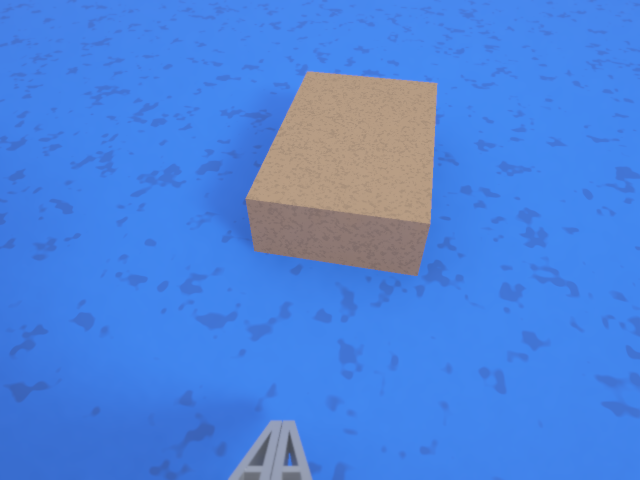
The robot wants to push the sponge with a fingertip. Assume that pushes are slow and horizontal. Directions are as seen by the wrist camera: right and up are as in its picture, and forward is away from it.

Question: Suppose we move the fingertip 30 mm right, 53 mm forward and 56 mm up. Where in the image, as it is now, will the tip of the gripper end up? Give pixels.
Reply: (374, 218)

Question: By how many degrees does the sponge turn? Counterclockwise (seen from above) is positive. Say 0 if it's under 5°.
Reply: 7

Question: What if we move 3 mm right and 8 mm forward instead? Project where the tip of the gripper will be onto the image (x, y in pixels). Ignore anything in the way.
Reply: (296, 415)

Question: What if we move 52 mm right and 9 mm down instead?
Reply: (487, 464)
